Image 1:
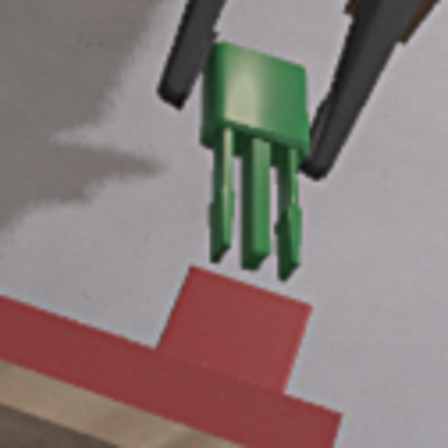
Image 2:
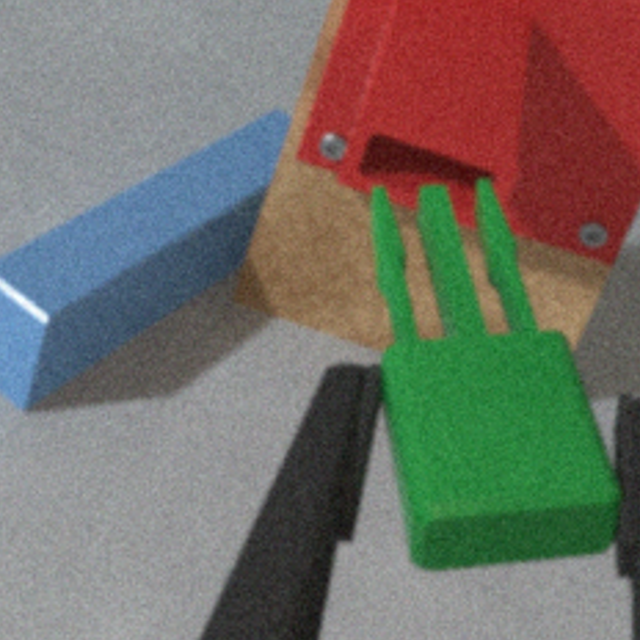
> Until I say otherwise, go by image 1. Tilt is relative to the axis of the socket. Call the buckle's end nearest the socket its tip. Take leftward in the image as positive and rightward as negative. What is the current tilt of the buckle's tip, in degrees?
-16°
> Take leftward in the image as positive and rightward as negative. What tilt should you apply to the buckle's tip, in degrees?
16°
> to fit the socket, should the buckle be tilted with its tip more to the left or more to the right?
left
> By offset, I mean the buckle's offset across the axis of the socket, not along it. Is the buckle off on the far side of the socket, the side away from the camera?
No
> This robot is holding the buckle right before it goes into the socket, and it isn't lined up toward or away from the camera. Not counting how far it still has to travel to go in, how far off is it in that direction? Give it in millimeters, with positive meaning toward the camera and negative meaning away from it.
+1 mm
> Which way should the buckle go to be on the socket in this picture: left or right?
right
